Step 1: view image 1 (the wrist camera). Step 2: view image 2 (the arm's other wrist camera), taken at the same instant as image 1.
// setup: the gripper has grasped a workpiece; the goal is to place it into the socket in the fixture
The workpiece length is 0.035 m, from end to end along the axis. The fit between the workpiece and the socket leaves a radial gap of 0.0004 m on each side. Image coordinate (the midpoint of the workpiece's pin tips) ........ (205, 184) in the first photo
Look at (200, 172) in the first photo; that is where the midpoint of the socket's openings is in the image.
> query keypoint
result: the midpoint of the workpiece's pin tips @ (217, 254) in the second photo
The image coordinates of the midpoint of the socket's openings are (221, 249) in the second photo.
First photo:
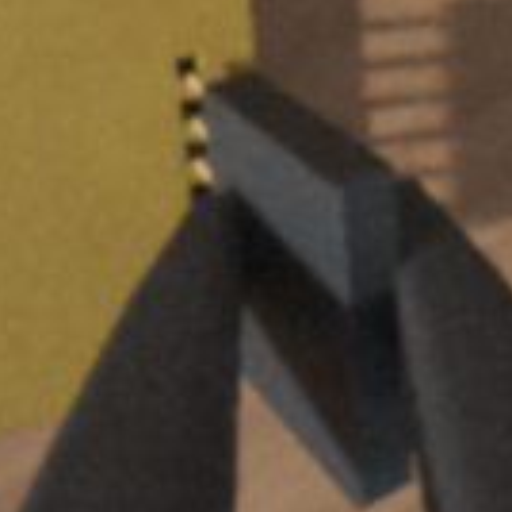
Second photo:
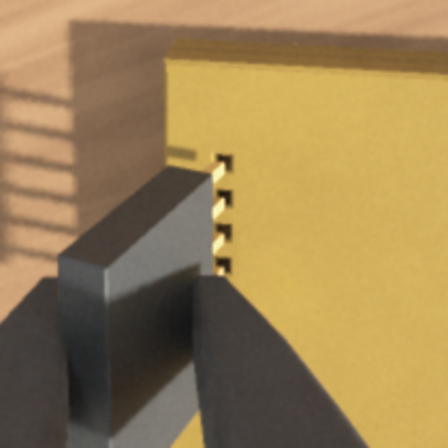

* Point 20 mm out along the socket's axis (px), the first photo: (237, 264)
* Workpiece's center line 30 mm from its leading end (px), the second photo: (107, 370)
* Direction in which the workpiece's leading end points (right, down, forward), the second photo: [0.49, -0.30, 0.82]
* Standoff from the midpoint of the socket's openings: 2 mm
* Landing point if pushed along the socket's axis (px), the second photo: (220, 246)
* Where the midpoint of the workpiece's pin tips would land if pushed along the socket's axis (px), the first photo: (201, 175)

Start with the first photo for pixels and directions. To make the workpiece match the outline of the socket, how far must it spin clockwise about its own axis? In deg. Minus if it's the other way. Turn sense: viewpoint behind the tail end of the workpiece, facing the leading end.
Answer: 0

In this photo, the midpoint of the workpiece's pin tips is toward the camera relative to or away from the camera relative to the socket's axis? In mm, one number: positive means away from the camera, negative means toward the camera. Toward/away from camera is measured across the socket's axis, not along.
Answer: 0

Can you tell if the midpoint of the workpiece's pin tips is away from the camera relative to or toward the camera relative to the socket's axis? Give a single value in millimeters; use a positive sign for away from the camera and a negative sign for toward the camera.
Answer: 0

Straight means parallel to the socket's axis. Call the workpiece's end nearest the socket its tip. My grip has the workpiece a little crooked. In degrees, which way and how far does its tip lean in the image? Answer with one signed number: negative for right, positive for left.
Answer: 14°

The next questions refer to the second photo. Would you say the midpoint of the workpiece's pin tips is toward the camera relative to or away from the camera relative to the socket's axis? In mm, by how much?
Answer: 0 mm

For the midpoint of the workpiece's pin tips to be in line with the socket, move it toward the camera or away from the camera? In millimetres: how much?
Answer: 0 mm

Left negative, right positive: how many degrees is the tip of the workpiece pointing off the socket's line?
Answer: 14°

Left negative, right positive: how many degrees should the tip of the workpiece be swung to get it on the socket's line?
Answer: -14°
